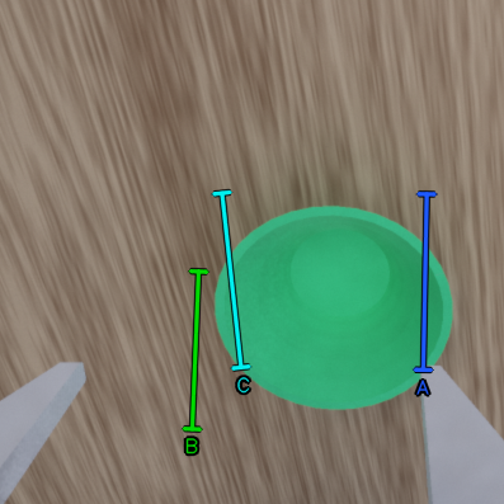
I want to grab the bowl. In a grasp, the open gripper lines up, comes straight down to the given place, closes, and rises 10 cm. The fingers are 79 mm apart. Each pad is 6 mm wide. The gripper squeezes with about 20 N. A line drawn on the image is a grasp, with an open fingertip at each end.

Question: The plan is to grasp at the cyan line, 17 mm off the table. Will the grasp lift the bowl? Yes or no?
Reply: No
